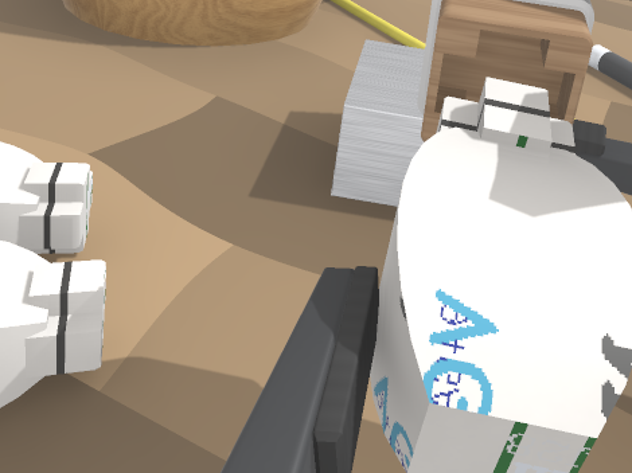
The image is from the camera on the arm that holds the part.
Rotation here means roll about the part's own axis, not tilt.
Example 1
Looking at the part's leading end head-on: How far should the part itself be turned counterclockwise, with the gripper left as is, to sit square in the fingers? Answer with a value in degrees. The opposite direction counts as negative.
-12

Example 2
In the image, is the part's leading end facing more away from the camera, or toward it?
Away

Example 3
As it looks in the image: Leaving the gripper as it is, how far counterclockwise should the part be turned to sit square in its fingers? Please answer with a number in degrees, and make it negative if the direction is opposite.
+12

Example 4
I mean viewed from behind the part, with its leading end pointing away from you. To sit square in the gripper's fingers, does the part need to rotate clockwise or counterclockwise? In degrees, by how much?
12° counterclockwise

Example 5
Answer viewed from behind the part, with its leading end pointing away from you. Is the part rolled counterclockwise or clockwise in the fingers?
Clockwise
